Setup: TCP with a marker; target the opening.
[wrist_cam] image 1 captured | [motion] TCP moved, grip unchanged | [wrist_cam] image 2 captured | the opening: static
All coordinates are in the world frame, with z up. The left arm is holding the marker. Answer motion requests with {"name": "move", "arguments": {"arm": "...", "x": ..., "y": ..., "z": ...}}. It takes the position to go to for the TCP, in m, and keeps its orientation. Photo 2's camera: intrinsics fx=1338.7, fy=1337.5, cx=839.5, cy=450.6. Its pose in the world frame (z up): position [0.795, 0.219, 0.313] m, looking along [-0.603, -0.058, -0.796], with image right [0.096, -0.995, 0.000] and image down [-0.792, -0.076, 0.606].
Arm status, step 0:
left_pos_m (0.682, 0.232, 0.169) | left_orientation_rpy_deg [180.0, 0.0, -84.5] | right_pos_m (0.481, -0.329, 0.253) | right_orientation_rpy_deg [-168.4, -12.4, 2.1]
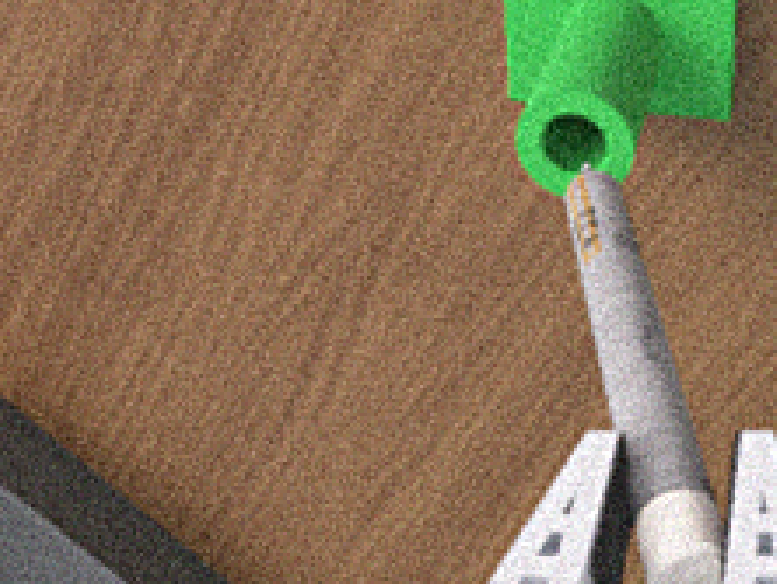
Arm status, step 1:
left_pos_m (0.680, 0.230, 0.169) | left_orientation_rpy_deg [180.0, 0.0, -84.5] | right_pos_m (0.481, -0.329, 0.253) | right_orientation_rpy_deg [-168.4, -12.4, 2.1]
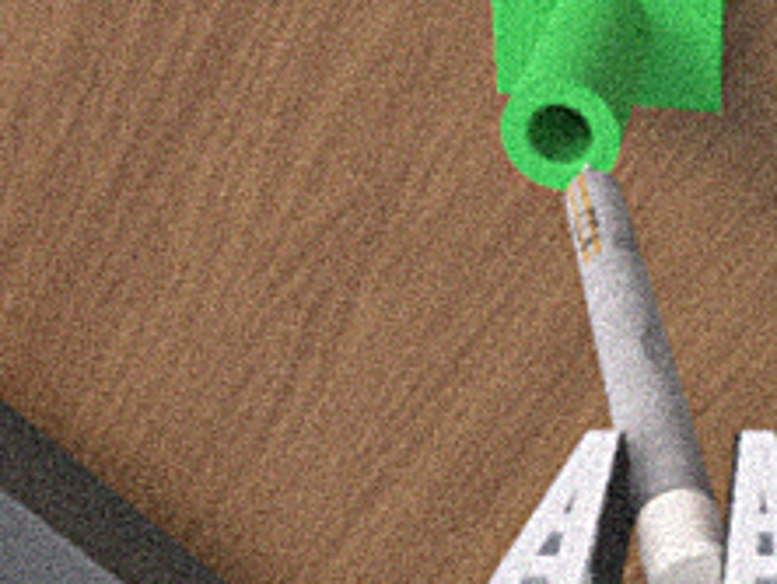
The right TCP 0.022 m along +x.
{"name": "move", "arguments": {"arm": "right", "x": 0.503, "y": -0.329, "z": 0.253}}
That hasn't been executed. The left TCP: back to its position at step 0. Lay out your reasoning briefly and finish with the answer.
Now at (0.680, 0.230, 0.169)
Move by (0.002, 0.002, 0.000)
x: 0.680 + 0.002 = 0.682
y: 0.230 + 0.002 = 0.232
z: 0.169 + 0.000 = 0.169
Answer: {"name": "move", "arguments": {"arm": "left", "x": 0.682, "y": 0.232, "z": 0.169}}
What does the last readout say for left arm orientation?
[180.0, 0.0, -84.5]
